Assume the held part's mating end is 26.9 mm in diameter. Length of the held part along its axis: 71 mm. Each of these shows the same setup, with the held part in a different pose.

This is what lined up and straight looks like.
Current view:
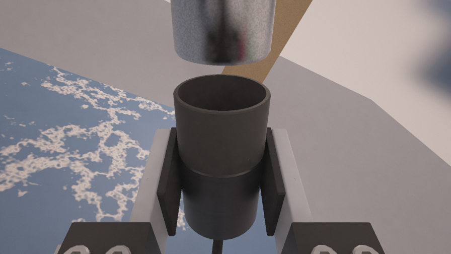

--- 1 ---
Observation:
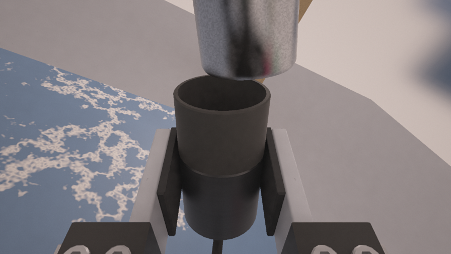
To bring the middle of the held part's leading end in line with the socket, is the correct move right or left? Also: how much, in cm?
left, 0.74 cm

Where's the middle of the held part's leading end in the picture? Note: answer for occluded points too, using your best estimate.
(248, 64)

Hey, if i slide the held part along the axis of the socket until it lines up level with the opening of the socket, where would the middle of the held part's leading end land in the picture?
(246, 90)

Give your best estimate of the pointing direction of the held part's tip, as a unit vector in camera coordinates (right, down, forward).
[0.09, 0.87, 0.49]

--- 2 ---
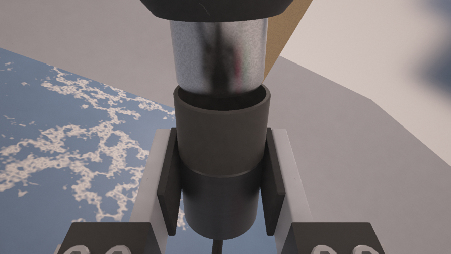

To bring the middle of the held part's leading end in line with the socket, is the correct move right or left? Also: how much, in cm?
right, 0.06 cm

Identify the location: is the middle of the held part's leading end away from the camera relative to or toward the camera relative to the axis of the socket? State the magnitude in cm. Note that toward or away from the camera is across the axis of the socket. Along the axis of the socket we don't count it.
away, 0.27 cm

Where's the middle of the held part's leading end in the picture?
(220, 79)

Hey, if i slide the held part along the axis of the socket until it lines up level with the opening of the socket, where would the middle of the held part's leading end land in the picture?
(220, 86)

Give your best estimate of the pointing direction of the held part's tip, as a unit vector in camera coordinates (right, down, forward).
[0.02, 0.85, 0.53]

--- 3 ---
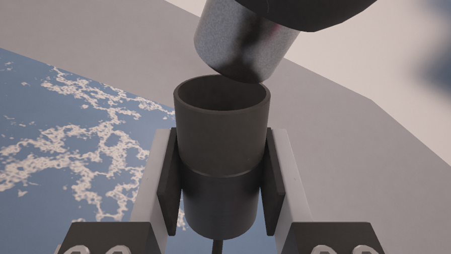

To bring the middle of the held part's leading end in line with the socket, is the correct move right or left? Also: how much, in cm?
left, 0.31 cm

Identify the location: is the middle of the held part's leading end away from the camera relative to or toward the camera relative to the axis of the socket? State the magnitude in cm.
away, 0.73 cm

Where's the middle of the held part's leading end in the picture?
(232, 56)

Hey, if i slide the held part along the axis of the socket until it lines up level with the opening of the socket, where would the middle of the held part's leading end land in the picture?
(232, 81)

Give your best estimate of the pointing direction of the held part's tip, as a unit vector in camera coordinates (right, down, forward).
[-0.38, 0.65, 0.66]

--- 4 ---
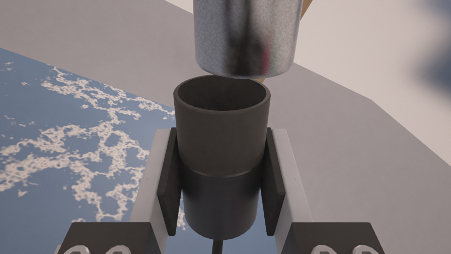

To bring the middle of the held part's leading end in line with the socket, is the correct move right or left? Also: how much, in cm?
left, 0.61 cm

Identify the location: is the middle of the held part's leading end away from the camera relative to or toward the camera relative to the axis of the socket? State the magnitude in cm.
toward, 0.21 cm

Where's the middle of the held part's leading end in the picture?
(243, 62)

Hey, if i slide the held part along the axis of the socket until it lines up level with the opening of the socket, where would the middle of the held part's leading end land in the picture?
(241, 93)

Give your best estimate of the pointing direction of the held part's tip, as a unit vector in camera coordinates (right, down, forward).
[-0.01, 0.86, 0.51]

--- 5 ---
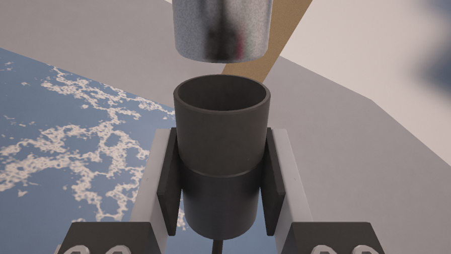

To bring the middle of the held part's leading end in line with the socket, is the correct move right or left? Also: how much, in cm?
right, 0.03 cm

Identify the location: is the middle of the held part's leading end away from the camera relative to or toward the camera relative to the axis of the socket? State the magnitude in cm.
away, 0.33 cm

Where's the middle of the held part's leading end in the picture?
(221, 50)

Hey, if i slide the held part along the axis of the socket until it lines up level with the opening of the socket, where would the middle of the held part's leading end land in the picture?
(221, 86)

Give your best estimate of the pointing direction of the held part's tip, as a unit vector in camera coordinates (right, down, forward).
[-0.02, 0.86, 0.51]

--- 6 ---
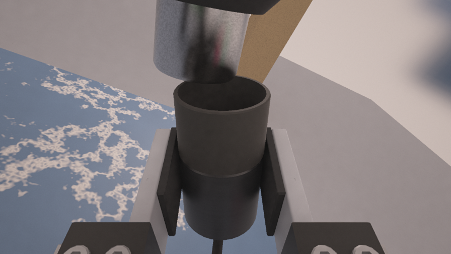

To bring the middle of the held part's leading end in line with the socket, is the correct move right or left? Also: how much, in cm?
right, 0.83 cm

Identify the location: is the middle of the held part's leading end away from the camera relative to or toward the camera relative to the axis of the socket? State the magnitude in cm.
away, 0.78 cm

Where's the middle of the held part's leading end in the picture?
(195, 68)

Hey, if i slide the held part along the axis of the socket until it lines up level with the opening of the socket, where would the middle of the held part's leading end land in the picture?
(195, 81)

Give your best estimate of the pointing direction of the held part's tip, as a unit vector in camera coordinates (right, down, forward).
[-0.19, 0.86, 0.47]

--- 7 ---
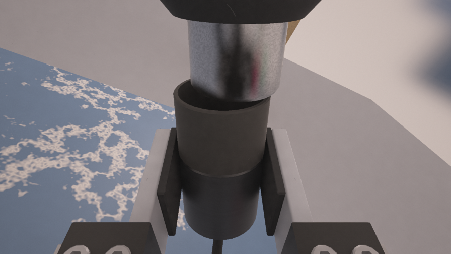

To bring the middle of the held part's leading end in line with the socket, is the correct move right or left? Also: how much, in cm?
left, 0.39 cm

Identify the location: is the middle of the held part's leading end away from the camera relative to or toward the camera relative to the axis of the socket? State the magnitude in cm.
away, 0.09 cm

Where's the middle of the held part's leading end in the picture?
(234, 84)

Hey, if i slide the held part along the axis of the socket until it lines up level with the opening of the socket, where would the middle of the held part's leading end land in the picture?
(234, 89)

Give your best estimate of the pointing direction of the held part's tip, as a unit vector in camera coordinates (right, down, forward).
[-0.01, 0.86, 0.51]
